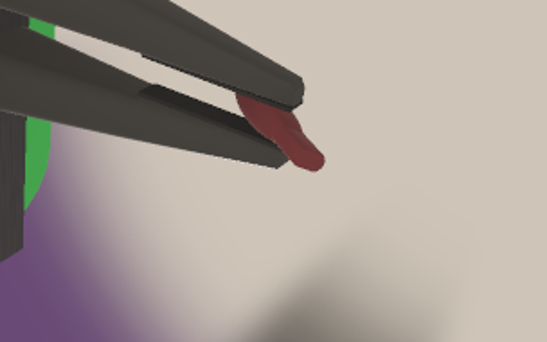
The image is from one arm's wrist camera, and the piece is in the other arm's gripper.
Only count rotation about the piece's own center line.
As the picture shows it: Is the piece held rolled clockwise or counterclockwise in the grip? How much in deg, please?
Clockwise, 25°

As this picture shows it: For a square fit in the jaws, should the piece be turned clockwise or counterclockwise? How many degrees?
Counterclockwise, 25°
